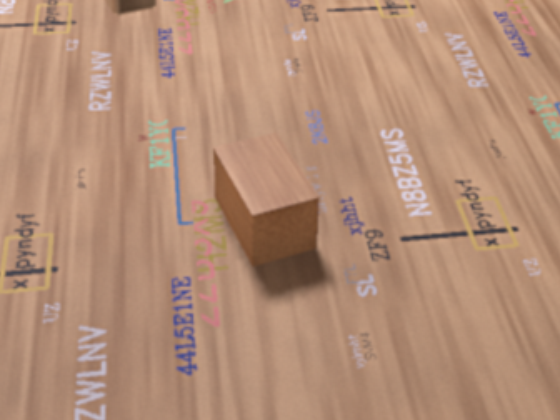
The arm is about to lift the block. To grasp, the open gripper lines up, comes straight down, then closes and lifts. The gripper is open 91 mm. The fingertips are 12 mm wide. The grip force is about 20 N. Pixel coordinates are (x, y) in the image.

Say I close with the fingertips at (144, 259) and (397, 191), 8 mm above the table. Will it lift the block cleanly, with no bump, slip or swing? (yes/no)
yes
